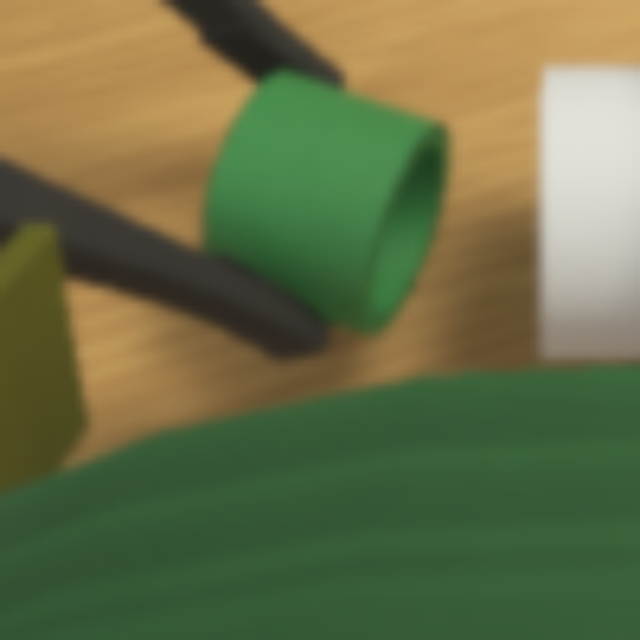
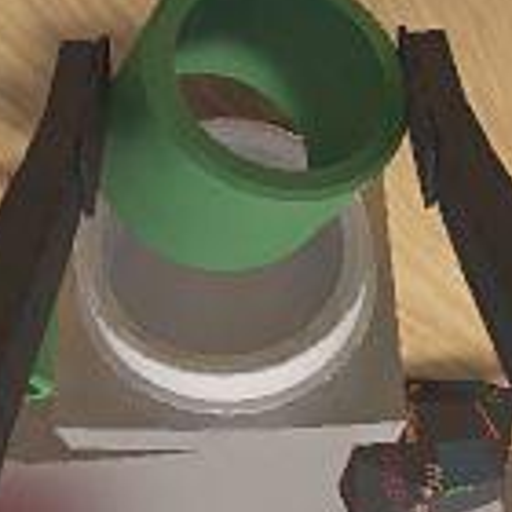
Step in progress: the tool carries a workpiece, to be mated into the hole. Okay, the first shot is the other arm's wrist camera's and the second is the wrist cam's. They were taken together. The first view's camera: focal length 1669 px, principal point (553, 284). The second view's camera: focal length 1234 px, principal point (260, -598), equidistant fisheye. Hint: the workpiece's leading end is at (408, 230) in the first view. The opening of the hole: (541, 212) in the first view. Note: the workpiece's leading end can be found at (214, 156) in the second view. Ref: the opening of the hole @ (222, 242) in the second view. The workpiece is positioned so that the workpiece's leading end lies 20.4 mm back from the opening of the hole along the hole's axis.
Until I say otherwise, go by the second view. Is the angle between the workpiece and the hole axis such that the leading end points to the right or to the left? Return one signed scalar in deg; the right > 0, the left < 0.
-20
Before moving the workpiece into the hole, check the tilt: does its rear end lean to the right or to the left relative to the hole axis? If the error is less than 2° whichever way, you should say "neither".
Right
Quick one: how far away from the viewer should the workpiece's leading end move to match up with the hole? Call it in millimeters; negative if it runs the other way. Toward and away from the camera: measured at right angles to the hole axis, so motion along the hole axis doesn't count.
-6.0
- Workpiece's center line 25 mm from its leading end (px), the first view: (261, 180)
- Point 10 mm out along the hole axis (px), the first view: (474, 211)
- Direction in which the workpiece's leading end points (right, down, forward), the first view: [0.94, 0.32, -0.16]
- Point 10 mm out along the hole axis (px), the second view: (219, 220)
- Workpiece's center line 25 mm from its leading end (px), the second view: (277, 78)
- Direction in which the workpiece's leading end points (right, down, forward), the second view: [-0.33, 0.82, 0.47]
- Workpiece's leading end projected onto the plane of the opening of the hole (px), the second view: (219, 206)
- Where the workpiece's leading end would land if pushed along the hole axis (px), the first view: (540, 232)
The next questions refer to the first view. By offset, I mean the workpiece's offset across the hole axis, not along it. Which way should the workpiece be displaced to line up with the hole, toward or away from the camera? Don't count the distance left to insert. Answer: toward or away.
toward
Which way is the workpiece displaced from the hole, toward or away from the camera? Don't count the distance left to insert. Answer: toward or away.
away
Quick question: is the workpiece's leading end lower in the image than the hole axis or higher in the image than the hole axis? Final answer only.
Lower
